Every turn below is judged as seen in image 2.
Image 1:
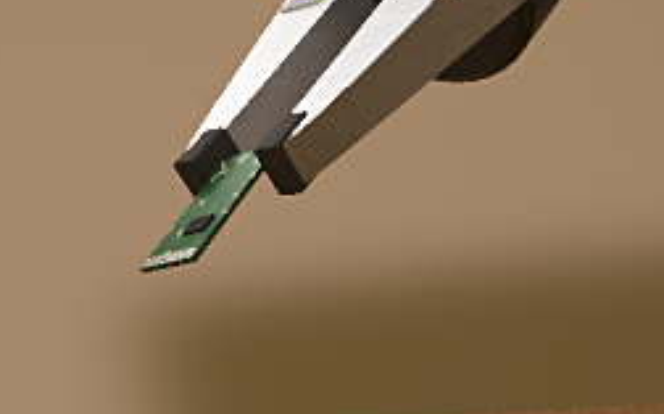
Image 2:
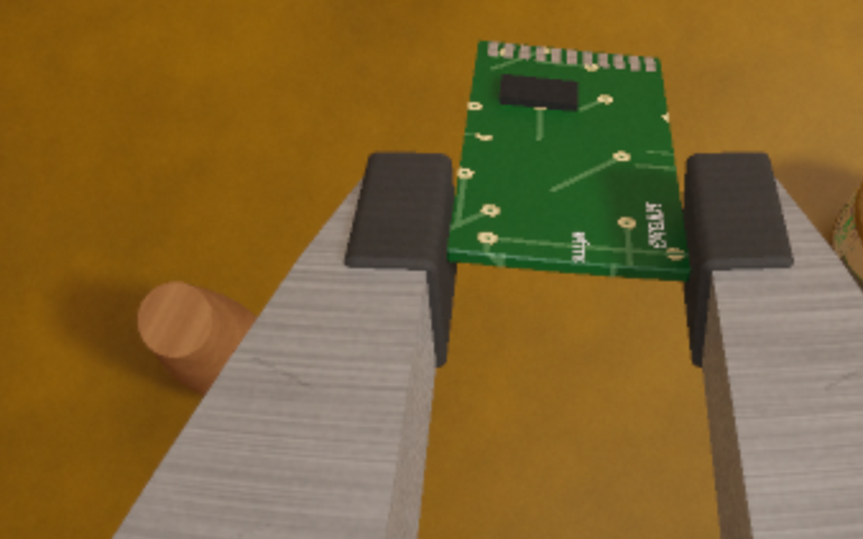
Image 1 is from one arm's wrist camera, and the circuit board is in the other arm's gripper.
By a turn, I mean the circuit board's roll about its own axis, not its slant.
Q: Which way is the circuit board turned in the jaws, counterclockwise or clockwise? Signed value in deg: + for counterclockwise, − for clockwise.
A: -7
